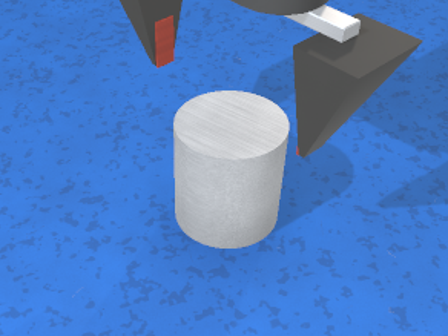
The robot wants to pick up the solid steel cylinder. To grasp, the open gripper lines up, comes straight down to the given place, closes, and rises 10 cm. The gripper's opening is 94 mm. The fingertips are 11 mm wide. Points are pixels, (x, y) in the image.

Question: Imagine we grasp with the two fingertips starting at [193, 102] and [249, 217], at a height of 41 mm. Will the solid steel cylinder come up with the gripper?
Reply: Yes.
